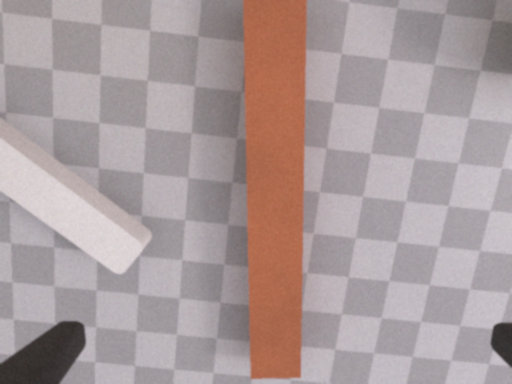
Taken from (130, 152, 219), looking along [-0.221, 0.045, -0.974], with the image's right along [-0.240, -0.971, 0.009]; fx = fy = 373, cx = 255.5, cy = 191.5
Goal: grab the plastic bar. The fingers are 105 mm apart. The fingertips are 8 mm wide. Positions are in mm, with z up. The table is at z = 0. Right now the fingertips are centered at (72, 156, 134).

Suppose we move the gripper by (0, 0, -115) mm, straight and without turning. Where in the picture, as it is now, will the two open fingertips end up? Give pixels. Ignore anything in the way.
(175, 210) and (363, 211)

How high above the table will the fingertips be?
18 mm

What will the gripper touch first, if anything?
Nothing
